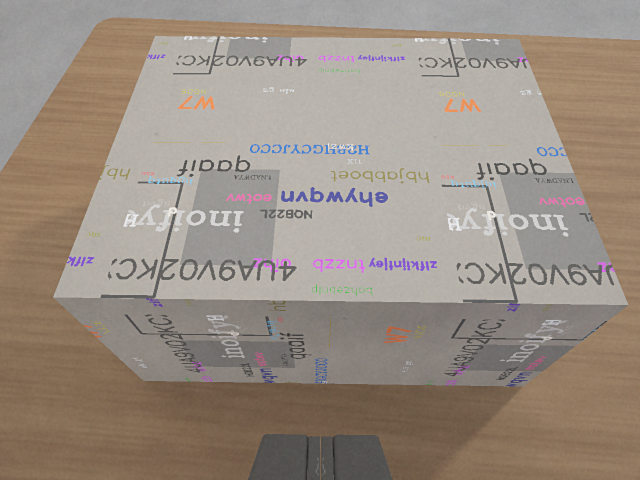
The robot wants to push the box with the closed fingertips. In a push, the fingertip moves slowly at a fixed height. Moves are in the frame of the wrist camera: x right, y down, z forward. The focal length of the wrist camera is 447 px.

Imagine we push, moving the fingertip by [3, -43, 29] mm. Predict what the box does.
It slides along with almost no turn.

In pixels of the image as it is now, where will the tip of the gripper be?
[333, 241]
